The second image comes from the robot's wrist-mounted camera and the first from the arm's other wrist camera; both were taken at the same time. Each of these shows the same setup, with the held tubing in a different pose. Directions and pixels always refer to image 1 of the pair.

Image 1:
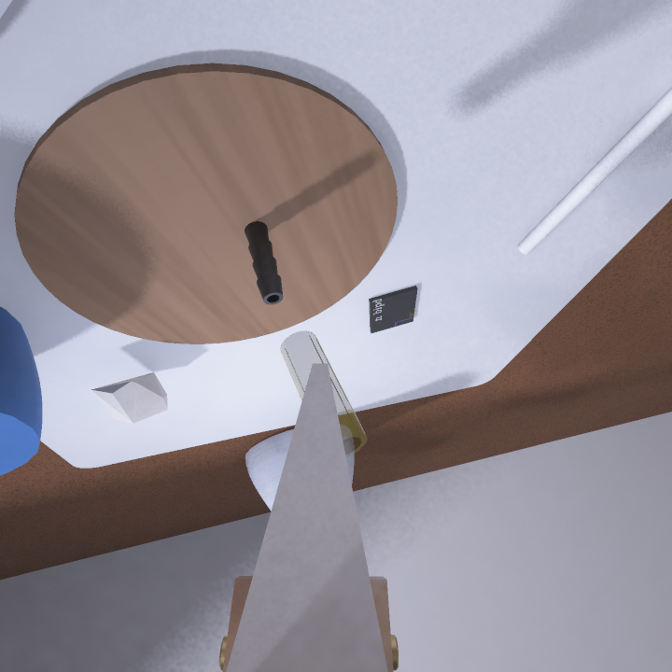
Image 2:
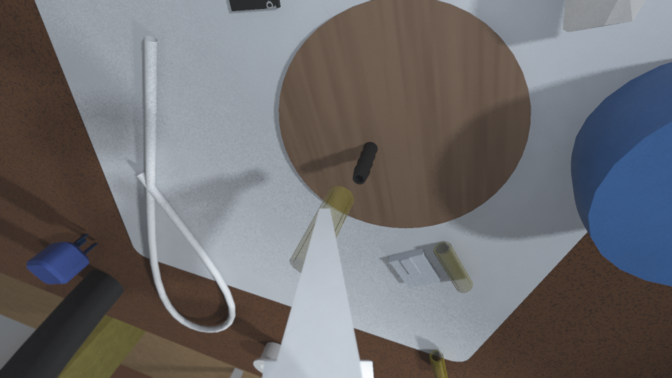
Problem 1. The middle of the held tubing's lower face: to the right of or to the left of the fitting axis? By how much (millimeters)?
Right, 3.9 mm
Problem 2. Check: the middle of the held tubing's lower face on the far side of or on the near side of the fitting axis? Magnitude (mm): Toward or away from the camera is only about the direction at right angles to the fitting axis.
Far side, 2.2 mm
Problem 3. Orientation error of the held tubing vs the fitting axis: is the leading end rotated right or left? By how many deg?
Left, 7.7 degrees
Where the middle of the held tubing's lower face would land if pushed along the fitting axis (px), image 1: x=286, y=299
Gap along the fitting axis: 16.3 mm

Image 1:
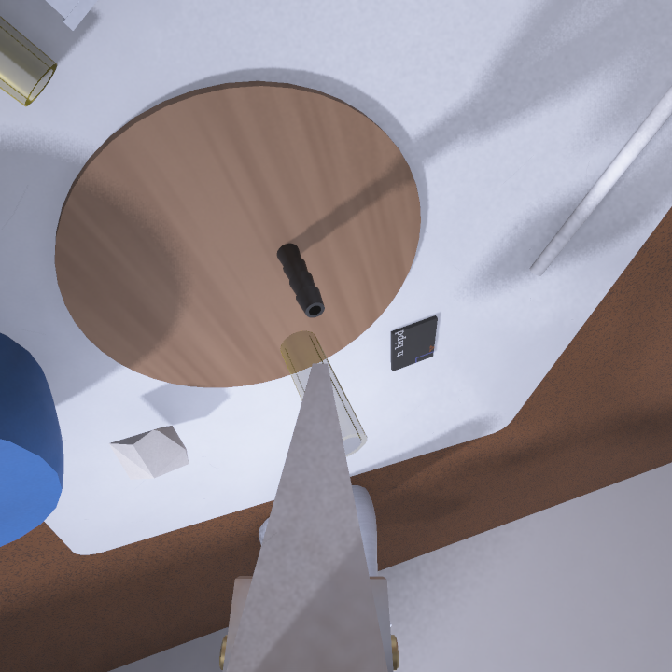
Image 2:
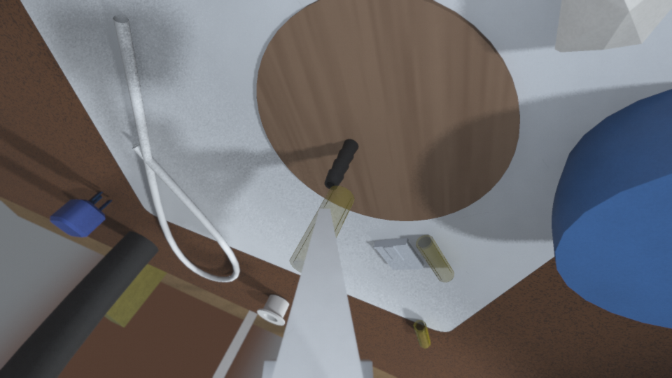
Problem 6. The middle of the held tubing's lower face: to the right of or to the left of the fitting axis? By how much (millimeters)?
Left, 8.6 mm
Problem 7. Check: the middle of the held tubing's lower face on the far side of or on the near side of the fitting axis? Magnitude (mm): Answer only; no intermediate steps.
Far side, 2.4 mm
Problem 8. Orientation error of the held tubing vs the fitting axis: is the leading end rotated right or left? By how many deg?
Left, 2.2 degrees
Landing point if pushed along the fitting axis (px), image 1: x=291, y=326
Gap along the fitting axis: 7.4 mm

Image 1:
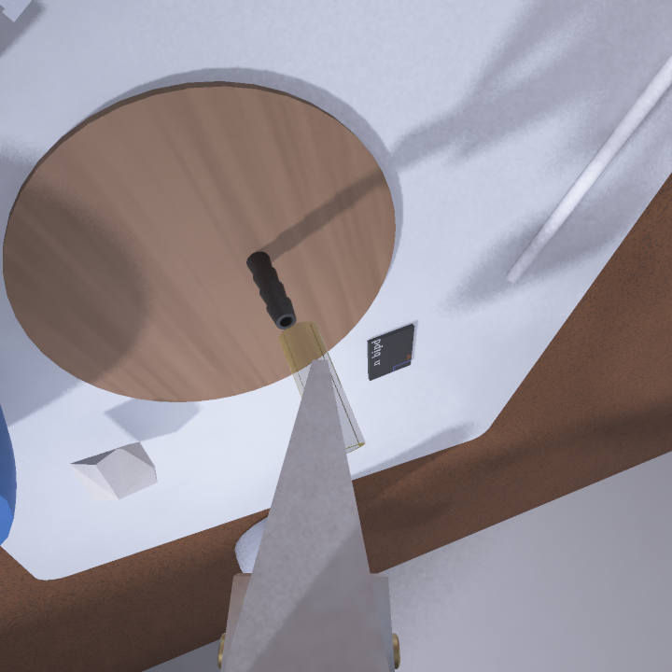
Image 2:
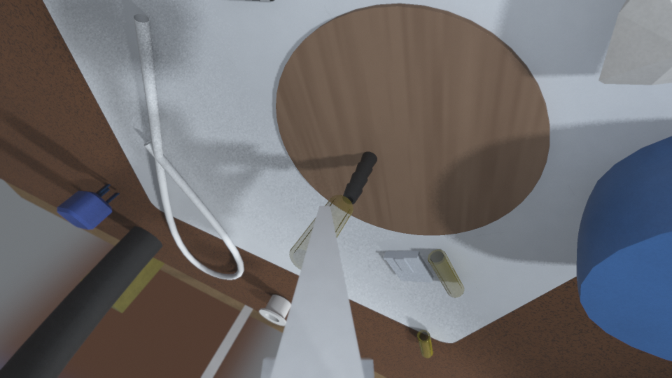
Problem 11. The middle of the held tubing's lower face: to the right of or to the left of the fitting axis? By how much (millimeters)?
Right, 1.8 mm
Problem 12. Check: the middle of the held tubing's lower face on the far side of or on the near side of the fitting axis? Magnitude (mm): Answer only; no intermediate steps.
Far side, 0.4 mm
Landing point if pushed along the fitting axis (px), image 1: x=292, y=320
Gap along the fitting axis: 4.7 mm
